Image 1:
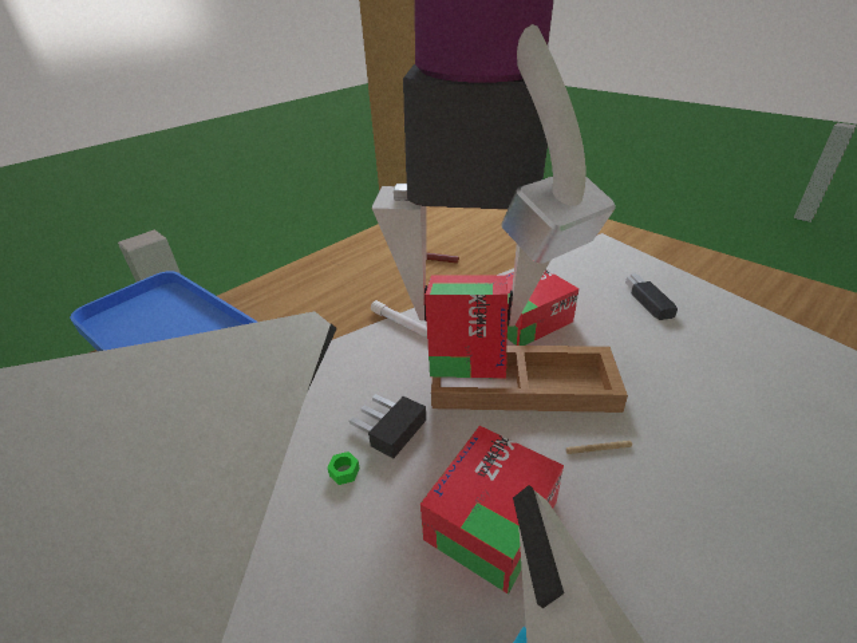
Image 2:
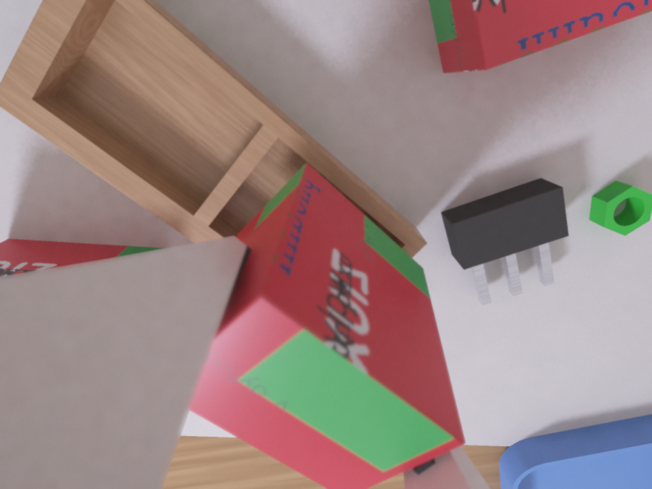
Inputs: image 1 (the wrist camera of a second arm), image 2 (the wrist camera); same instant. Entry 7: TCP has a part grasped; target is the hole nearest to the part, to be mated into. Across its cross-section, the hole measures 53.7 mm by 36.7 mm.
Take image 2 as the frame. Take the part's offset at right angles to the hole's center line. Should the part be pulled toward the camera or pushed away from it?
pulled

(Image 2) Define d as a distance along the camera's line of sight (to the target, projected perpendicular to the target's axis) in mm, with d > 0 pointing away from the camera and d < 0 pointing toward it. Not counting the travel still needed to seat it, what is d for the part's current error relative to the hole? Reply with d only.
3.1

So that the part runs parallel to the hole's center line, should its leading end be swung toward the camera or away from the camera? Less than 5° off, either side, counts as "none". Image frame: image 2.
away

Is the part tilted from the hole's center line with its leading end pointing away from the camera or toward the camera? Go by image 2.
toward

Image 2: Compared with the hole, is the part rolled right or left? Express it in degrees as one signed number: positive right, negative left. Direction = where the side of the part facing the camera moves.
3

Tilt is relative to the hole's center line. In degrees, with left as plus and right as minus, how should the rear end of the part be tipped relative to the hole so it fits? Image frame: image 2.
-6°

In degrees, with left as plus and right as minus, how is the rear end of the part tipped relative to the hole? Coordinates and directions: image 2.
+6°
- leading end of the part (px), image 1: [468, 364]
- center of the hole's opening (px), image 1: [479, 368]
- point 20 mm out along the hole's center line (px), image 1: [479, 346]
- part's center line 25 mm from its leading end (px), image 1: [468, 332]
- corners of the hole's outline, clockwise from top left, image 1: [441, 351], [516, 352], [520, 388], [439, 386]
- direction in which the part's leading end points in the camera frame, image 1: [0.05, 0.90, 0.44]
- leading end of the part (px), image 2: [331, 250]
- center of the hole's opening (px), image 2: [308, 235]
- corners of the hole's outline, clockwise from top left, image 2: [278, 137], [405, 244], [333, 316], [208, 226]
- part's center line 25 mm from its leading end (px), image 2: [325, 301]
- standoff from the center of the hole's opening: 5.8 mm
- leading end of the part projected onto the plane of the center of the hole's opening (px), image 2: [330, 243]
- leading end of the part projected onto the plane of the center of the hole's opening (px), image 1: [468, 371]
